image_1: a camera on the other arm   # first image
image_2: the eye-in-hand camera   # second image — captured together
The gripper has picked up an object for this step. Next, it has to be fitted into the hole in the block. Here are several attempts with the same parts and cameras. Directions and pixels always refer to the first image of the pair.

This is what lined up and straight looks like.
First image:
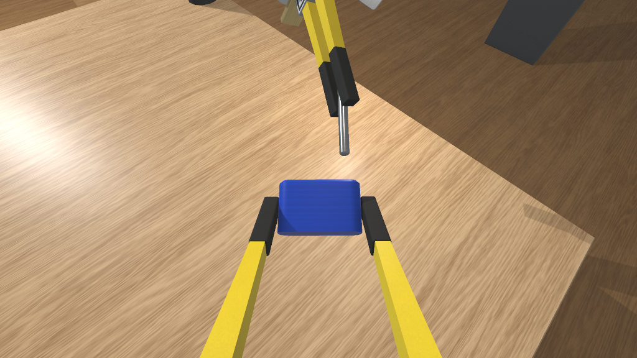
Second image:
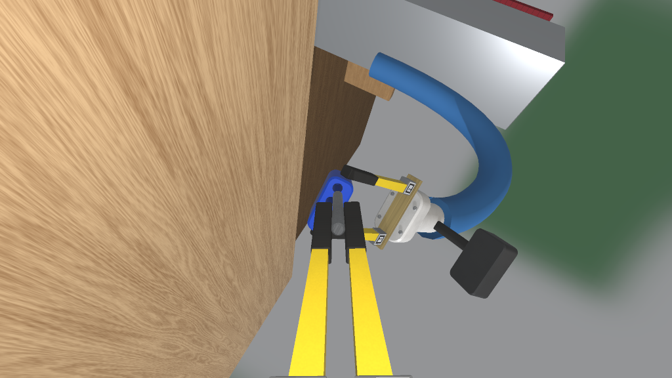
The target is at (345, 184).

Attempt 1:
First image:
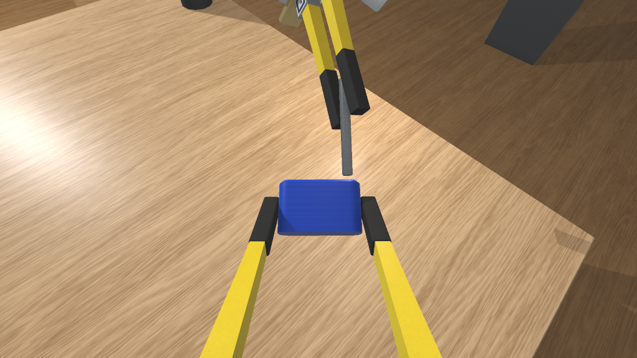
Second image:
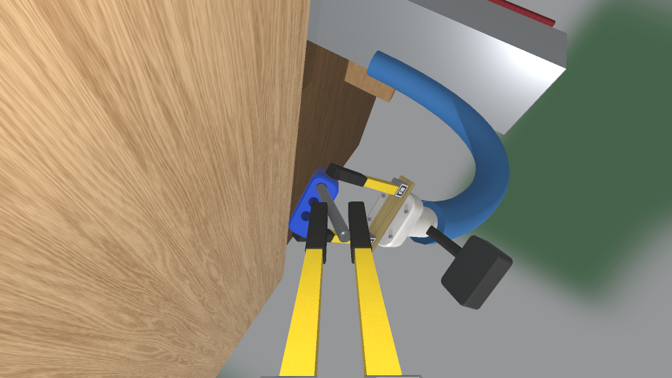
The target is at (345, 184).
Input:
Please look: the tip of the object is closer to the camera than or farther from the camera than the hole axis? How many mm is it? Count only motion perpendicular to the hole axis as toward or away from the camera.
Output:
1 mm farther

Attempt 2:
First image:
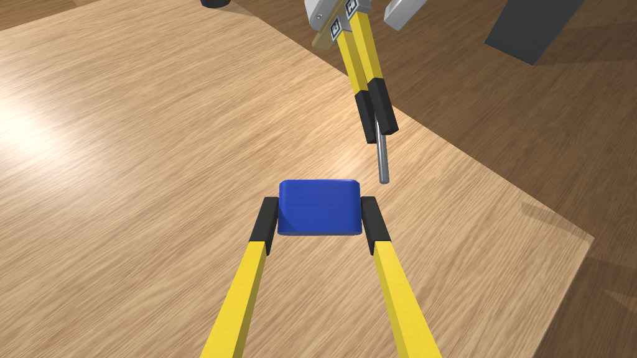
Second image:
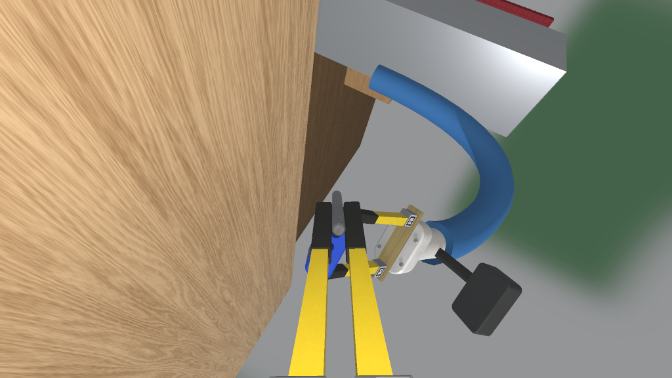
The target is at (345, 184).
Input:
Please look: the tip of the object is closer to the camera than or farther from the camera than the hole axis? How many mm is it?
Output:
20 mm farther

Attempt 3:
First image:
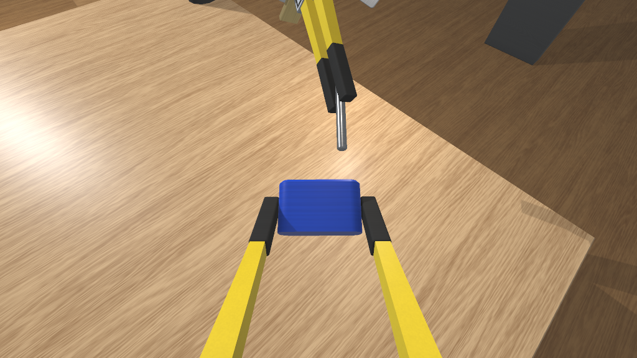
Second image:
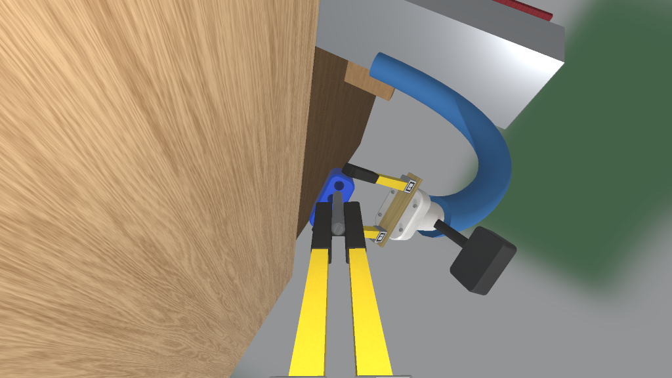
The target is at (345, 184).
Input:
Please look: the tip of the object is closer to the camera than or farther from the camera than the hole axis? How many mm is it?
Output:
1 mm farther

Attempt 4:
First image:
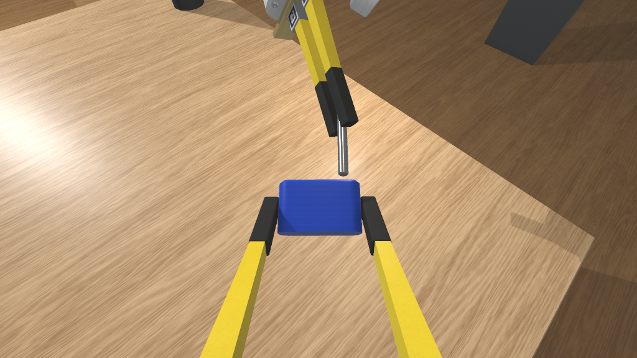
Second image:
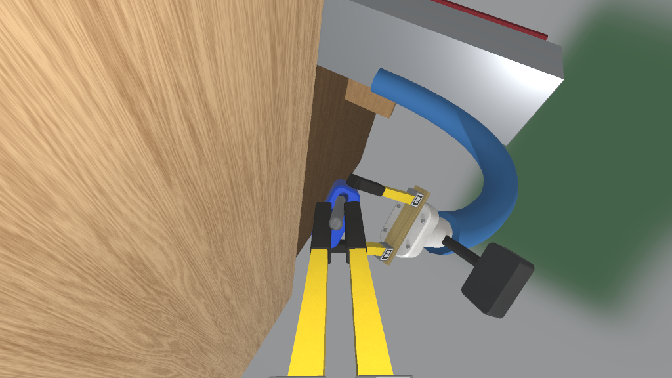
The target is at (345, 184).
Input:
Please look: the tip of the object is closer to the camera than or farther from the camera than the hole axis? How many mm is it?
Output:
2 mm farther
